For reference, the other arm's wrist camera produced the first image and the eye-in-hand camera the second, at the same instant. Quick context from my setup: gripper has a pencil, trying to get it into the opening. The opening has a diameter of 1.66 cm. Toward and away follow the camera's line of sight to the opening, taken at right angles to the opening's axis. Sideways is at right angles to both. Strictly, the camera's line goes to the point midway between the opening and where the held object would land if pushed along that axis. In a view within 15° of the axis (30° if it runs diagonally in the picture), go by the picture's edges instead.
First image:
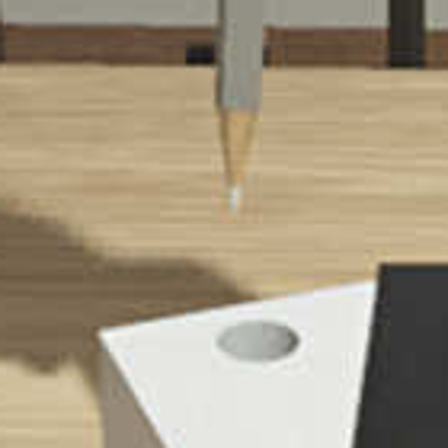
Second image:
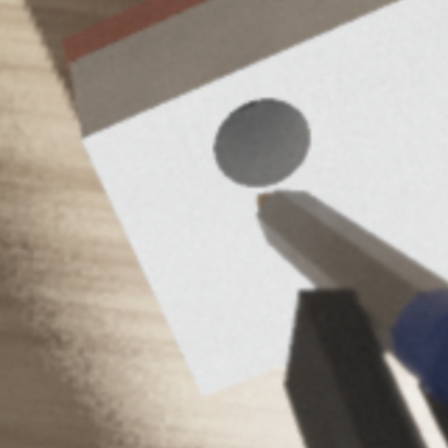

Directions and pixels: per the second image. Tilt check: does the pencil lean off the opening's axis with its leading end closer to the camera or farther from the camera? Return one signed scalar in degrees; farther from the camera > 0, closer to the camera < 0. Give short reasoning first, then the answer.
Leading end at (258, 195)
50 mm back along its center line: (341, 259)
If it were straight, that would be at (333, 382)
The difference has a component of 98.9 px closer to the camera
At about 6.94 px/mm, that's 98.9 / 6.94 = 14.3 mm
Its back end leans asin(14.3 / 50) = 17° that way, so its leading end points farther from the camera
Answer: 17

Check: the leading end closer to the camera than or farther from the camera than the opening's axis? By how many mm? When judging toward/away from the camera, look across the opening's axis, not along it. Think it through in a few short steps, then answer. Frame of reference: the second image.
The second image: leading end at (258, 195), opening at (262, 143)
The first image: leading end at (233, 212), opening at (258, 340)
Let g be the gap along the axis, d the offset away from the second image's camera, and s the offset to the right in the second image
s ≈ -3.6 mm
In the second image it looks 7.0 mm out along the axis: 0.45 g + 0.89 d + 0.02 s = 7.0
In the first image it looks 24.5 mm out along the axis: 0.85 g - 0.48 d + 0.2 s = 24.5
Solving: g = 26.6 mm, d = -5.5 mm
Answer: closer, 5.5 mm

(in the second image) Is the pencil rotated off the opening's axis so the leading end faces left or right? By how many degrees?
left, 7 deg
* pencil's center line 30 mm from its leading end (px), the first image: (239, 55)
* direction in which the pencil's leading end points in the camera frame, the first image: [-0.06, 0.99, 0.10]
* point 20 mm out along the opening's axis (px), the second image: (285, 196)
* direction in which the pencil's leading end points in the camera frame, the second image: [0.02, -0.27, 0.96]
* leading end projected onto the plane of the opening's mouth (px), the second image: (230, 125)
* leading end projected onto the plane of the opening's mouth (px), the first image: (231, 330)

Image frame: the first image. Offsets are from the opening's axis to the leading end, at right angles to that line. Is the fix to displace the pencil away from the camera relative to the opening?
No

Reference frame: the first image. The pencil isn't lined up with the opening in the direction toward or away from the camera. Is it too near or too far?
Too far
